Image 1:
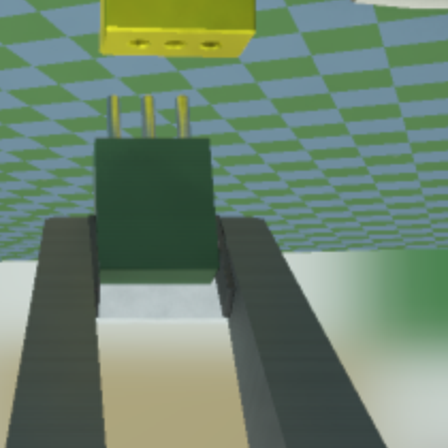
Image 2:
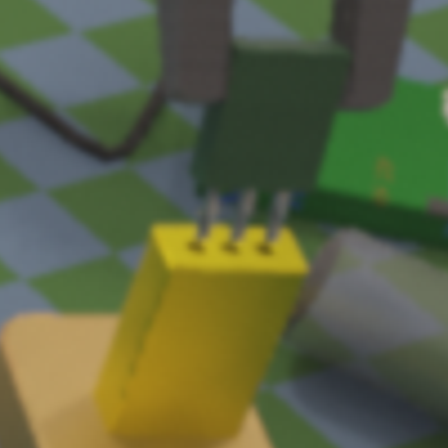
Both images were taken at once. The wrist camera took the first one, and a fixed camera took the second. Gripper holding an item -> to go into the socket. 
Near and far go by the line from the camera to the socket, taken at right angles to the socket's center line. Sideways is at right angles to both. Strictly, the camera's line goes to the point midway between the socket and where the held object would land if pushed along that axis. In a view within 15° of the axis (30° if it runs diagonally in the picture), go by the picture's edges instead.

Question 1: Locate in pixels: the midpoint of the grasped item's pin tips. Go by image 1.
(147, 98)
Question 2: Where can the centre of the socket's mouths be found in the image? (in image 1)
(174, 44)
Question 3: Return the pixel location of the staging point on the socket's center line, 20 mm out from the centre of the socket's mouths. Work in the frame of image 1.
(174, 184)
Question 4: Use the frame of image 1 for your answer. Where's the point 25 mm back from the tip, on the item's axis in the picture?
(155, 254)
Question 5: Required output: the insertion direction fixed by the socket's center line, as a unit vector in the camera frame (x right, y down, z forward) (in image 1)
[0.02, -1.00, 0.10]
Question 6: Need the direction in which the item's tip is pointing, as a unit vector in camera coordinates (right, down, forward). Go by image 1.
[0.00, -0.93, 0.37]
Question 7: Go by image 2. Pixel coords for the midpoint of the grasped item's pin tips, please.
(236, 239)
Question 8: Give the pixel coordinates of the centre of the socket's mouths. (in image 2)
(231, 247)
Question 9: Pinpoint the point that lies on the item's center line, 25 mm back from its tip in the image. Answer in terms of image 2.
(280, 68)
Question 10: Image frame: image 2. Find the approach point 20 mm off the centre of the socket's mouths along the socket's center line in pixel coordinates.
(276, 132)
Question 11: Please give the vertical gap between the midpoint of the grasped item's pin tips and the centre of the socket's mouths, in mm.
6.0 mm
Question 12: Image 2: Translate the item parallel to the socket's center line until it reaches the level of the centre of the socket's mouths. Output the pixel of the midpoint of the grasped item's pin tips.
(222, 272)
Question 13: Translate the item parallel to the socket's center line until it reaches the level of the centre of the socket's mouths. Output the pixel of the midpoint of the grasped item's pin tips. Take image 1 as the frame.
(147, 59)
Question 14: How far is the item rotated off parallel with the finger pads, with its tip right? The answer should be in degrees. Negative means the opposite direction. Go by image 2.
0
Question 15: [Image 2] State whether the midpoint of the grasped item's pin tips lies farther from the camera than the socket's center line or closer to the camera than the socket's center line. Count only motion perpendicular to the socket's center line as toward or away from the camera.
closer
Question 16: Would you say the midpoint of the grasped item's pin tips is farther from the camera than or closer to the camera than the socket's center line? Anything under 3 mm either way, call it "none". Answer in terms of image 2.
closer
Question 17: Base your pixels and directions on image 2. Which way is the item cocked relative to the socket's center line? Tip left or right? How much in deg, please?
right, 7°
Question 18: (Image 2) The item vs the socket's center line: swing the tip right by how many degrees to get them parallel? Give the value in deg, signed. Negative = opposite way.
-7
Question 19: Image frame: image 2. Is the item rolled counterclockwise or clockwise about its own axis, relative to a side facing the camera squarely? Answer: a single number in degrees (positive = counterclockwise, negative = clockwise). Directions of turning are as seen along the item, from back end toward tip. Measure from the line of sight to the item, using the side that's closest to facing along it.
25
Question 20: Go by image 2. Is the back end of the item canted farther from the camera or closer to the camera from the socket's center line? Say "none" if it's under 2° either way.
farther
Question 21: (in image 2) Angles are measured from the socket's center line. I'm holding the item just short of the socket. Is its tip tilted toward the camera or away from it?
Toward the camera.
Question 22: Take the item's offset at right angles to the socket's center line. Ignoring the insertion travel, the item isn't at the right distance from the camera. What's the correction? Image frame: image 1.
Bring it closer to the camera.
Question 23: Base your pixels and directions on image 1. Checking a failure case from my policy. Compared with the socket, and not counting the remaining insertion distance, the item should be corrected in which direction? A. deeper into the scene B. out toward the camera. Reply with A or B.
B
